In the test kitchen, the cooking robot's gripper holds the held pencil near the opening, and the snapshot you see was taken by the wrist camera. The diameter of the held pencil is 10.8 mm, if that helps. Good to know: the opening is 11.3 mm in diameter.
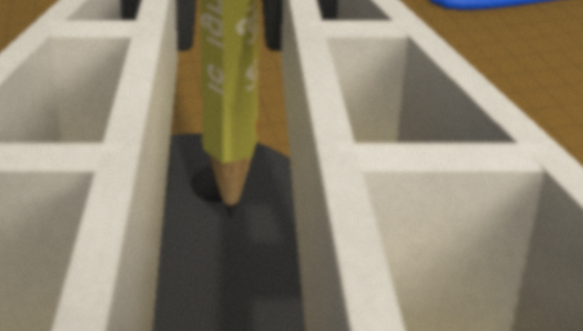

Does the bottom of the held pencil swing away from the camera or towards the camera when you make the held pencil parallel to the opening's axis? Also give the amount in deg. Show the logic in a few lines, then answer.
Bottom at (230, 215)
30 mm back along its center line: (230, 91)
If it were straight, that would be at (230, 90)
The difference has a component of 0.0 px towards the camera
At about 3.37 px/mm, that's 0.0 / 3.37 = 0.0 mm
Its top leans asin(0.0 / 30) = 0° that way
Answer: 0 deg
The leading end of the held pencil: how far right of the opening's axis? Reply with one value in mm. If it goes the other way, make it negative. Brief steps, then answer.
Bottom at (230, 215), opening at (217, 182)
Gap along the axis ≈ 2.8 mm
Pushed straight in, it lands at (230, 226)
Its miss has a component of 13.2 px right
Scale that way ≈ 4.81 px/mm
Offset = 13.2 / 4.81 = 2.7 mm
Answer: 2.7
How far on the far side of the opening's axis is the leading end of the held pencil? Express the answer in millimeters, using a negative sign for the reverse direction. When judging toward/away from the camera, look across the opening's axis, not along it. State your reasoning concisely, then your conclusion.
Bottom at (230, 215), opening at (217, 182)
Gap along the axis ≈ 2.8 mm
Pushed straight in, it lands at (230, 226)
Its miss has a component of 43.5 px towards the camera
Scale that way ≈ 3.66 px/mm
Offset = 43.5 / 3.66 = 11.9 mm
Answer: -11.9
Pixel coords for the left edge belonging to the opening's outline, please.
(191, 182)
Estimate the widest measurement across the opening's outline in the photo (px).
52
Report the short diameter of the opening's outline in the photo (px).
38
